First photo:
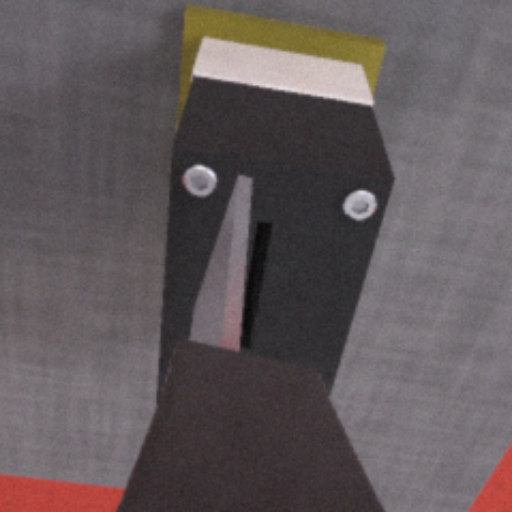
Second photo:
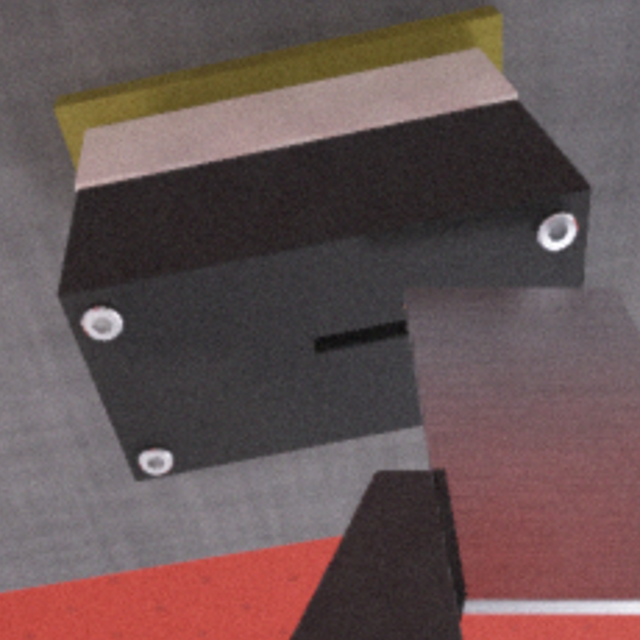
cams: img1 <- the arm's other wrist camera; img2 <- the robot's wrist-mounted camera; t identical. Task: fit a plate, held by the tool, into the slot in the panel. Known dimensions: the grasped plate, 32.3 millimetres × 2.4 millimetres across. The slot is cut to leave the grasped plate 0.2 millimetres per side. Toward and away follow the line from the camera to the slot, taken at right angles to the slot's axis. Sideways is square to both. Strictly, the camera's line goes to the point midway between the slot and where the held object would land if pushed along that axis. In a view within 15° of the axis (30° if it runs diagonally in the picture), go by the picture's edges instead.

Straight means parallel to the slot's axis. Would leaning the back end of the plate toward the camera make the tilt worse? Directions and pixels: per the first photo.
No

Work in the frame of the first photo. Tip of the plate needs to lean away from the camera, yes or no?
Yes

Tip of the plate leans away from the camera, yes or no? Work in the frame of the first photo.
No

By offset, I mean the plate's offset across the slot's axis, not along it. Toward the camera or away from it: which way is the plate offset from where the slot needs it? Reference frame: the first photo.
Toward

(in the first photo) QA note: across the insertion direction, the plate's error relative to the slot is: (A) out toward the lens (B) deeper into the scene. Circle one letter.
A

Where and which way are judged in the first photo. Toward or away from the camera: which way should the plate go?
Away from the camera

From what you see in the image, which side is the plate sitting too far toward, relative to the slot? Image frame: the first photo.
The left

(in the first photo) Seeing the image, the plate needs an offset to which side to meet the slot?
The right

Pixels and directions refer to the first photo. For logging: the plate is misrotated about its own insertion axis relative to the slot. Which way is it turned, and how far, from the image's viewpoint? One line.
clockwise 9 degrees

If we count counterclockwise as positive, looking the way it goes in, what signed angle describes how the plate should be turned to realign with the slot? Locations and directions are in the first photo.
9°
